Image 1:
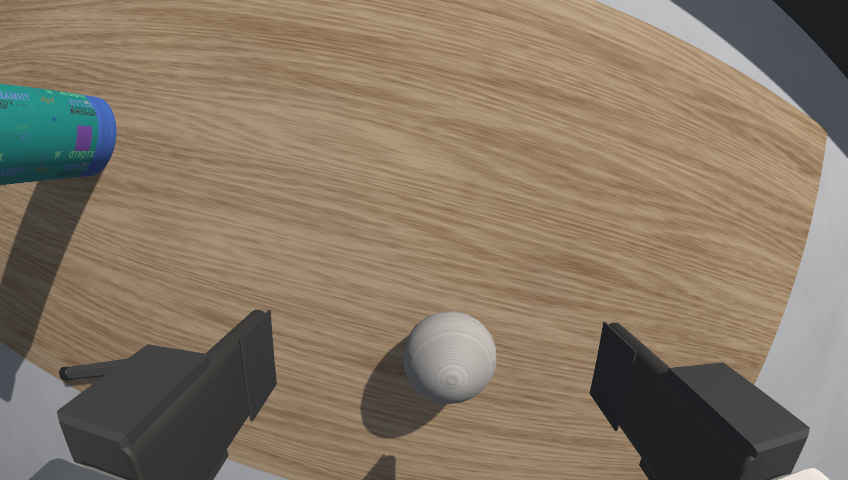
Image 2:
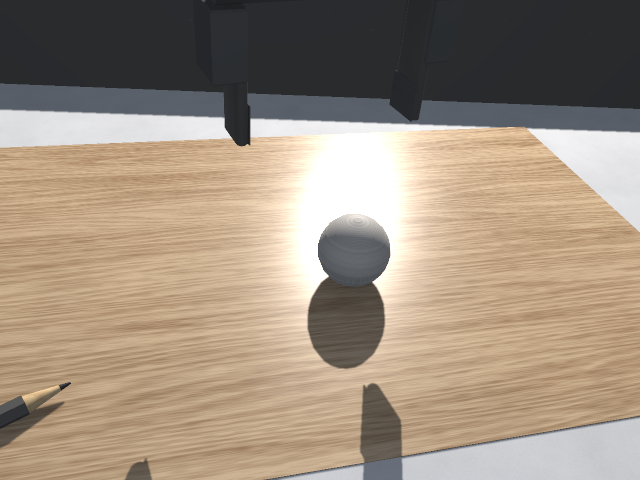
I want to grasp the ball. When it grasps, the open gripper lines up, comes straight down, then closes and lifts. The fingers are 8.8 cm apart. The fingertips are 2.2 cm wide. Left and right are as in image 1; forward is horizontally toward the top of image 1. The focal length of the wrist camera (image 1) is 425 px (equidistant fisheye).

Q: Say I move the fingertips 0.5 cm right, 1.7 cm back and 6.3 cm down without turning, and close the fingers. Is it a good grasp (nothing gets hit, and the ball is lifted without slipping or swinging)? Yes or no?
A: Yes
